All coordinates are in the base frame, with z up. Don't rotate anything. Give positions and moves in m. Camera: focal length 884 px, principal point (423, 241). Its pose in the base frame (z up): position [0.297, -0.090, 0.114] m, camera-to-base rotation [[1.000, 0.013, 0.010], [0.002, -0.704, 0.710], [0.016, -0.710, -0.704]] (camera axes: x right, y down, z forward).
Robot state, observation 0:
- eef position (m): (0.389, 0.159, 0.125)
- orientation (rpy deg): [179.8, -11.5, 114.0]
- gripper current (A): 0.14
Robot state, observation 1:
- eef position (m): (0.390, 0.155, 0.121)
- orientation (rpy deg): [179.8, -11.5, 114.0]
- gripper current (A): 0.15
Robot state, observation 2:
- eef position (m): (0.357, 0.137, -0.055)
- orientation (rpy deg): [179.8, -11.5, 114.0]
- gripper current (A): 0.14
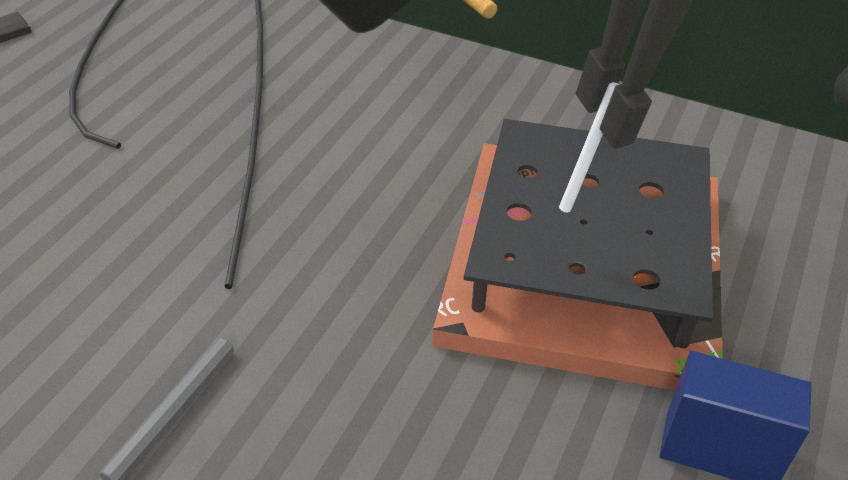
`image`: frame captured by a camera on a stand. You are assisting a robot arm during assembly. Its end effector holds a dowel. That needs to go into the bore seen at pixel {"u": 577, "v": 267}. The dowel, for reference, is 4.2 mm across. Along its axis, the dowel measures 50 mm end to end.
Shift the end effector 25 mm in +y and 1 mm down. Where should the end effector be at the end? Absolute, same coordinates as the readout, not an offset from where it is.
(0.357, 0.162, -0.056)
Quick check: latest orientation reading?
[179.8, -11.5, 114.0]
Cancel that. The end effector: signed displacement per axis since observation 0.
(-0.032, -0.022, -0.180)
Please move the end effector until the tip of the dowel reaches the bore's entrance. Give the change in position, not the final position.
(0.006, -0.009, -0.019)
